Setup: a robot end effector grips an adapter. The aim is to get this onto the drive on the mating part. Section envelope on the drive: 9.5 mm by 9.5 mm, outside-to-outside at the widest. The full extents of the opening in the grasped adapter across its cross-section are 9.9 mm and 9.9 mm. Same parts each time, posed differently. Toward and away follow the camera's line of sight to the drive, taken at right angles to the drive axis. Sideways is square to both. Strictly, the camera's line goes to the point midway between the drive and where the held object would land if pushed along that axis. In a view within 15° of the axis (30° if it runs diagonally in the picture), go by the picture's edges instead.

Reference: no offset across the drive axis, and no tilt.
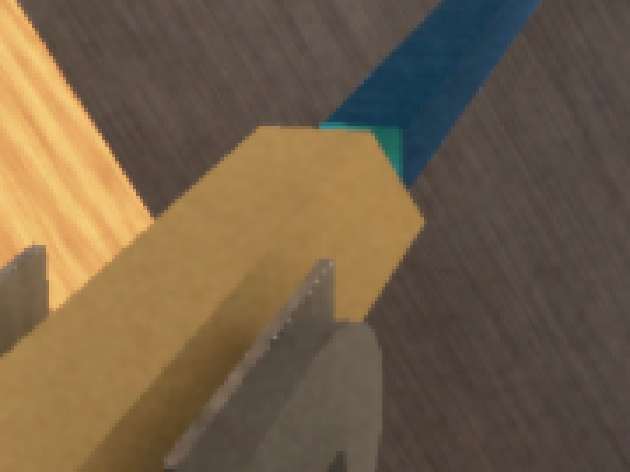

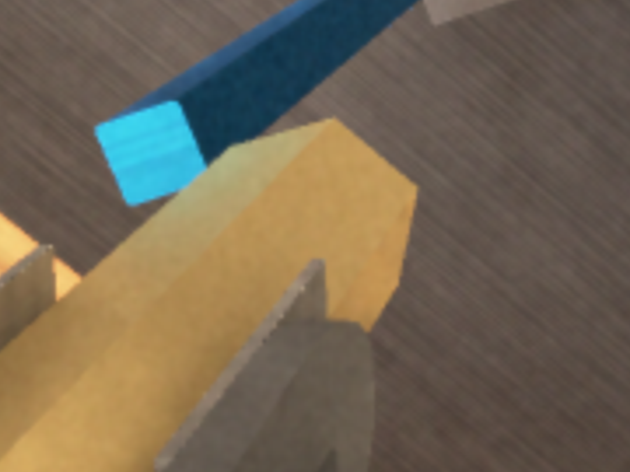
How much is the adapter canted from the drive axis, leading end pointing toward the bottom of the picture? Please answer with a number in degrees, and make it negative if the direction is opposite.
-1
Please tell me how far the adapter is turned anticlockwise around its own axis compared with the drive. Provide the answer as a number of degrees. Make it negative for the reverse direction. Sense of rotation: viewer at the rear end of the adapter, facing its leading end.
-2
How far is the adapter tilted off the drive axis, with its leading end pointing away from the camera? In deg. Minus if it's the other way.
-2
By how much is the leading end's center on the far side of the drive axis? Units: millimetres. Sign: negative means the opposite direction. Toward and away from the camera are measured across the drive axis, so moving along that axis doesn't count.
-10.7

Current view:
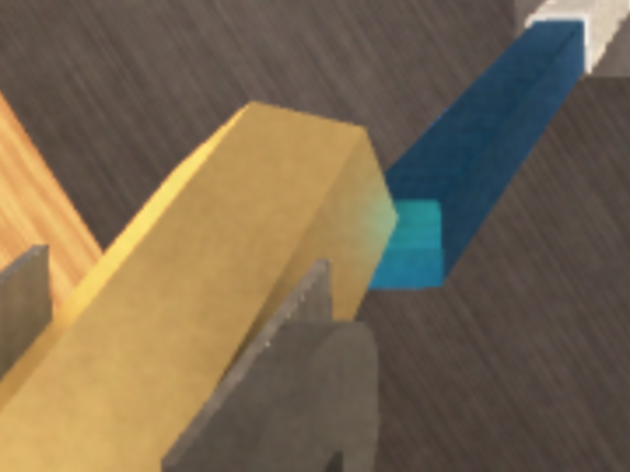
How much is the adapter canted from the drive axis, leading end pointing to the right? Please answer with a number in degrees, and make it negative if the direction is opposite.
-12
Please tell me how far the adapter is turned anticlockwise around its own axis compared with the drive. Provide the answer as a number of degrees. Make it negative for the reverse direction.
-20
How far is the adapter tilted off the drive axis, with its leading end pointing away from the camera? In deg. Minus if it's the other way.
-6
